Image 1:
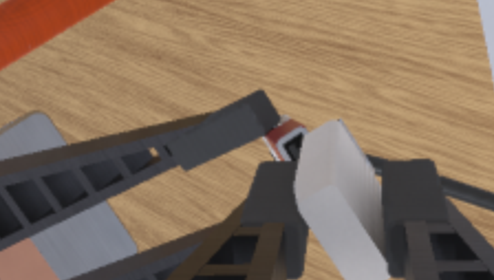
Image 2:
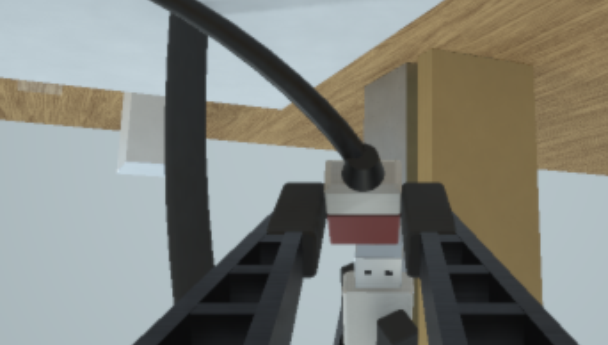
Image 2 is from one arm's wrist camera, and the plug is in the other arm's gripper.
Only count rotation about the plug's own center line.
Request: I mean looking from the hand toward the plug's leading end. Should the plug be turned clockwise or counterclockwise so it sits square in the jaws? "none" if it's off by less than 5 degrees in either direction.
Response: clockwise
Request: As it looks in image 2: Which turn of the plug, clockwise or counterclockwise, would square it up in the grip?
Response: counterclockwise
